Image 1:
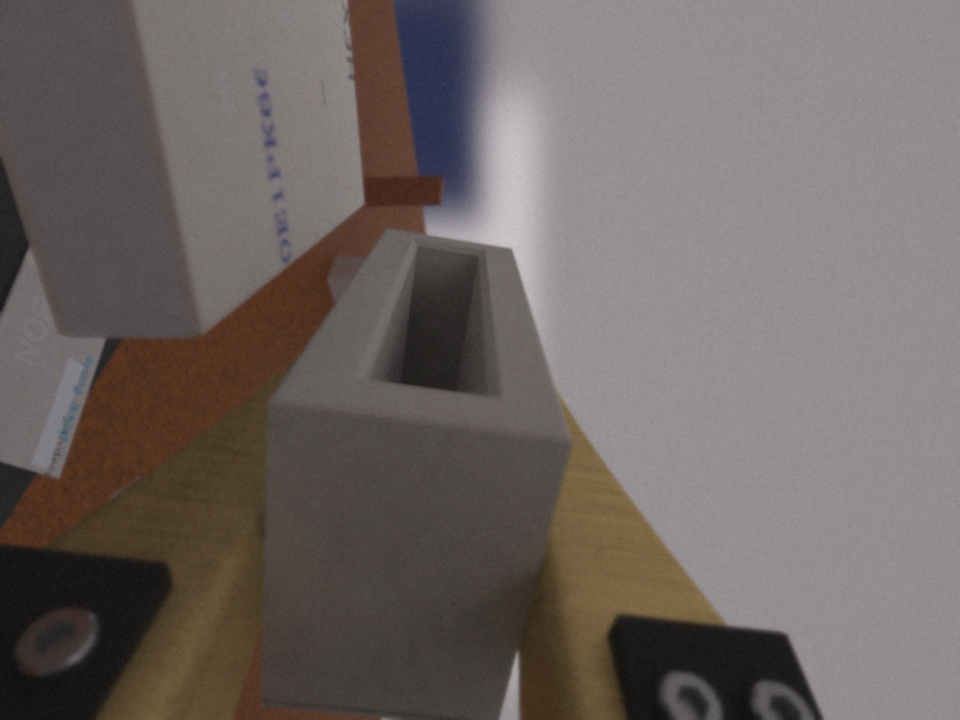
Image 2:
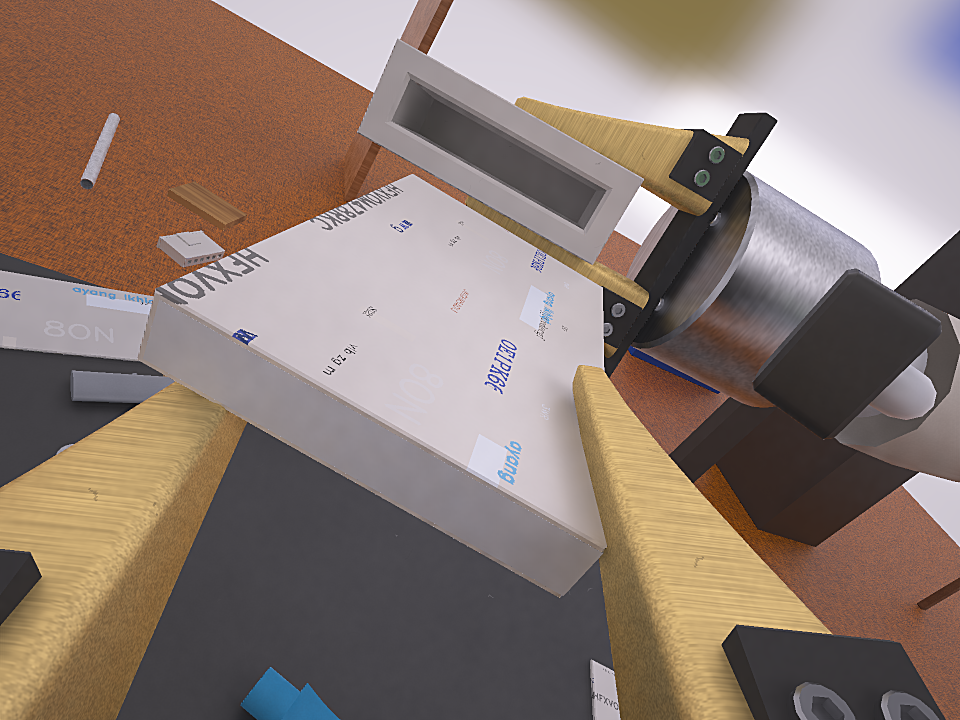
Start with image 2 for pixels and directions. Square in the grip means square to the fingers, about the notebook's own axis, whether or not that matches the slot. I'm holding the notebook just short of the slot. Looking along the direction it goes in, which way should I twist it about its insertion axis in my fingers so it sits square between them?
Counterclockwise
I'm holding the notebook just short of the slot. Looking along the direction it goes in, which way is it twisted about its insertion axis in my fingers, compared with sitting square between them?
Clockwise
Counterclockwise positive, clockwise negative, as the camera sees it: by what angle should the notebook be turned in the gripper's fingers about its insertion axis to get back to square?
19.5°
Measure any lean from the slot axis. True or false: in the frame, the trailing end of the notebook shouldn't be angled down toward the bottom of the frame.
True
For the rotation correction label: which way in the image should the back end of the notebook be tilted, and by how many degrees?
Right, 4.4°
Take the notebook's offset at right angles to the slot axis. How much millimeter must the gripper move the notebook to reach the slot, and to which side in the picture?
1 mm to the left
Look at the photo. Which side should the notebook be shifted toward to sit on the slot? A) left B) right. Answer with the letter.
A
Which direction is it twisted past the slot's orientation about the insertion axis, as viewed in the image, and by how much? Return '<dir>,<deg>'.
clockwise,1.6
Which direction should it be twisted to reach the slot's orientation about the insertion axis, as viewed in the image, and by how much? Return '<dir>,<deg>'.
counterclockwise,1.6
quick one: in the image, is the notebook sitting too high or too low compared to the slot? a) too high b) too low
b
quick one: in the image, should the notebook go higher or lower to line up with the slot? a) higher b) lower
a
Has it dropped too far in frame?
Yes
